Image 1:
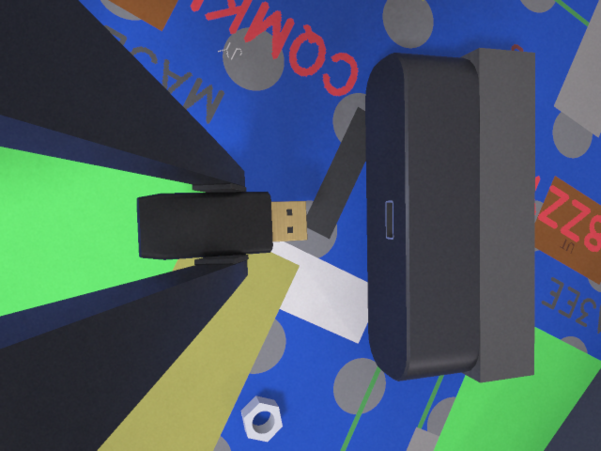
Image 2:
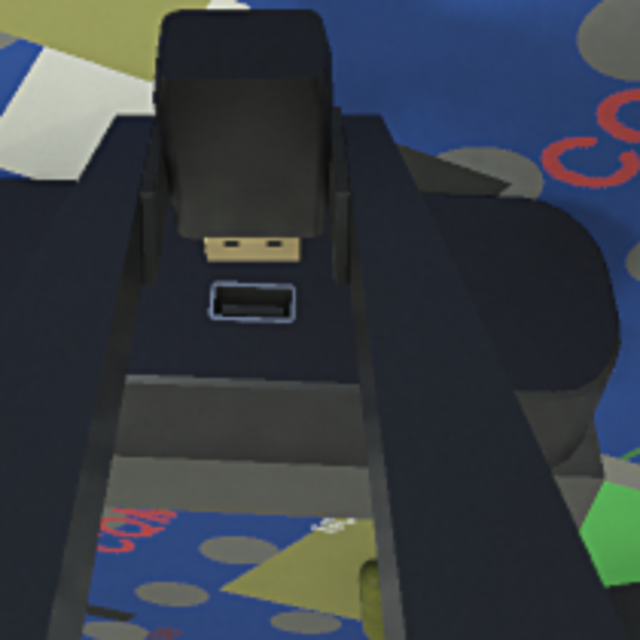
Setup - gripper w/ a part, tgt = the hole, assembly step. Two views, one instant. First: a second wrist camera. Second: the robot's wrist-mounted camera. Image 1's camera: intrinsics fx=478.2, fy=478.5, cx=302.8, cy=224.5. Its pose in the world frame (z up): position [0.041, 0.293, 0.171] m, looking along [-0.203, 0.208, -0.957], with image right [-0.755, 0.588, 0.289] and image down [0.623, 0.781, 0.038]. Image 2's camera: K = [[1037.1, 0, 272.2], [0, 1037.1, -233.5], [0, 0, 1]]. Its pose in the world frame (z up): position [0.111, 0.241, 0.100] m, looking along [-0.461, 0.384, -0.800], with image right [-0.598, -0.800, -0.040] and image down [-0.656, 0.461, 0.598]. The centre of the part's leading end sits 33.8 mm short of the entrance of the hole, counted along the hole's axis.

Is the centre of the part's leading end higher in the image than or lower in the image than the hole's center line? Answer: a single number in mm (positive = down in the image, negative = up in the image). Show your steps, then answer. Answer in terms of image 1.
Leading end at (304, 220), hole at (389, 220)
Gap along the axis ≈ 33.8 mm
Pushed straight in, it lands at (401, 217)
Its miss has a component of 2.0 px up in the image
Scale that way ≈ 2.95 px/mm
Offset = 2.0 / 2.95 = 0.7 mm
=> -0.7
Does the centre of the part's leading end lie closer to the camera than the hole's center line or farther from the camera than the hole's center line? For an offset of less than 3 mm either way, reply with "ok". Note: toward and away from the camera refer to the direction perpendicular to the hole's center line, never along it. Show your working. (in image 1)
Image 1: leading end at (304, 220), hole at (389, 220)
Image 2: leading end at (253, 243), hole at (252, 302)
Let g be the gap along the axis, d the offset away from image 1's camera, and s the offset downward in image 1
s ≈ -0.7 mm
In image 1 it looks 26.1 mm out along the axis: 0.89 g + 0.45 d = 26.1
In image 2 it looks 6.7 mm out along the axis: 0.44 g + 0.9 d + 0.03 s = 6.7
Solving: g = 33.9 mm, d = -9.1 mm
=> closer
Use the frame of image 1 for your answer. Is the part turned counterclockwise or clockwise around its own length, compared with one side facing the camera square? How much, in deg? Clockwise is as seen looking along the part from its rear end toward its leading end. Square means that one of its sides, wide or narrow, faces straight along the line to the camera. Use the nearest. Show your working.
Across its leading end, its midline runs from (303, 201) to (304, 239)
Square to the camera, that would run from (303, 201) to (304, 239)
So it's rolled about 0°
=> 0 degrees
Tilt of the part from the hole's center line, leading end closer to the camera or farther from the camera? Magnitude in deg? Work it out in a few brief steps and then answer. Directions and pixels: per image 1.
If it were straight, the part would be seen about 73° from end-on
It's seen about 66° from end-on
Its rear end leans 73 - 66 = 7° closer to the camera, so its leading end points farther from the camera
=> farther, 7 degrees
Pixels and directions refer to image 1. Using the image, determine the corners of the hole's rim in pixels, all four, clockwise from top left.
(386, 202), (392, 202), (392, 237), (386, 237)
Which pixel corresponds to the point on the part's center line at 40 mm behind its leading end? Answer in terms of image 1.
(171, 226)
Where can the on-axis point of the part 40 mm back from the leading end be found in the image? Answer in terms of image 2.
(244, 88)
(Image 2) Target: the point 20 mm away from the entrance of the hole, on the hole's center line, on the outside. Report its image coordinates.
(251, 234)
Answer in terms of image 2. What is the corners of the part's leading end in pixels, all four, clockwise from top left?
(208, 226), (299, 226), (300, 261), (207, 262)
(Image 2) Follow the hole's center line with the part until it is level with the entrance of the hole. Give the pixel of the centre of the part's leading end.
(256, 362)
